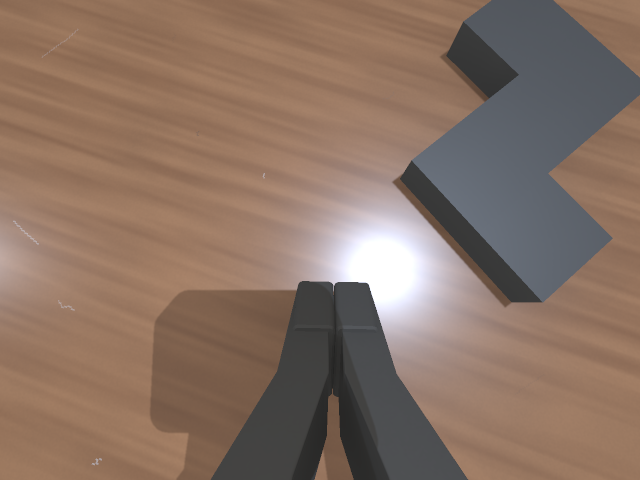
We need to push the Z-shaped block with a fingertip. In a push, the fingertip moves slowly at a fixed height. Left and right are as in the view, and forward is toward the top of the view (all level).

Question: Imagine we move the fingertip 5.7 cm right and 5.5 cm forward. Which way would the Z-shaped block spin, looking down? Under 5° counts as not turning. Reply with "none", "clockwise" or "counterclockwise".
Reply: none
